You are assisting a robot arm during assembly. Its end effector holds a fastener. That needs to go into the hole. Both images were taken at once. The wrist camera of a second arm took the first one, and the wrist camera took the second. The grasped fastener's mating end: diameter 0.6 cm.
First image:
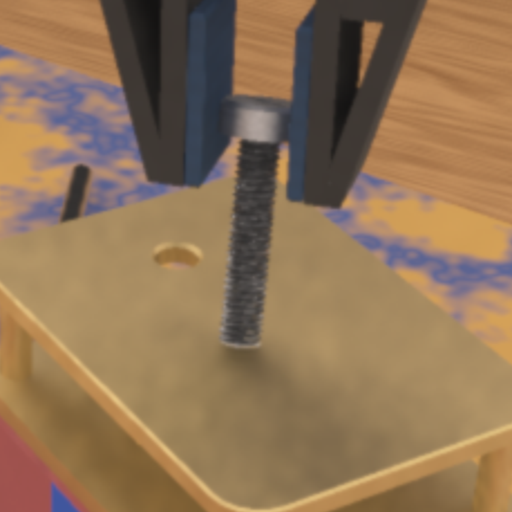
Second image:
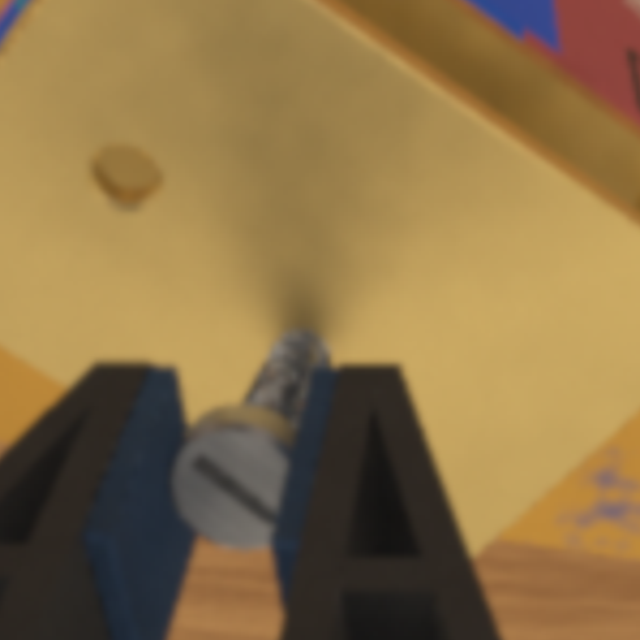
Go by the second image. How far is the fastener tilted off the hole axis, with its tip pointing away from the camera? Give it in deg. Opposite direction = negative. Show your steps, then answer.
If it were straight, the fastener would be seen about 39° from end-on
It's seen about 22° from end-on
Its tail end leans 39 - 22 = 17° closer to the camera, so its tip points farther from the camera
Final answer: 17
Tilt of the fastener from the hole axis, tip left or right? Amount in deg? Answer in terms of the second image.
right, 9°
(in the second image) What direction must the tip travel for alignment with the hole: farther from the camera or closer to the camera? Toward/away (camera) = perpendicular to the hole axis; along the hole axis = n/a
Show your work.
The second image: tip at (302, 355), hole at (124, 178)
The first image: tip at (239, 343), hole at (177, 255)
Let g be the gap along the axis, d the offset away from the second image's camera, and s the offset to the right in the second image
s ≈ 20.7 mm
In the second image it looks 10.2 mm out along the axis: 0.57 g + 0.82 d - 0.11 s = 10.2
In the first image it looks -11.2 mm out along the axis: 0.86 g - 0.43 d - 0.29 s = -11.2
Solving: g = 1.2 mm, d = 14.4 mm
Final answer: closer
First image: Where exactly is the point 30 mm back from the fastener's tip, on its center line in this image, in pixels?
(262, 117)
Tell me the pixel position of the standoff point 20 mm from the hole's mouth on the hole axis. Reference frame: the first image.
(183, 128)
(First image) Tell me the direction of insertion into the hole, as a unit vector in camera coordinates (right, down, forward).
[-0.06, 0.74, 0.67]
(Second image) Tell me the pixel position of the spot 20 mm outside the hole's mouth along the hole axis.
(77, 307)
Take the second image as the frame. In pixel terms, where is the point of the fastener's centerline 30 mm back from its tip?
(240, 479)
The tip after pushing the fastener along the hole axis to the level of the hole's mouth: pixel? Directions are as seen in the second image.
(303, 348)
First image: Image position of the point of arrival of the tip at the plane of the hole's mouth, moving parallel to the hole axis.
(239, 349)
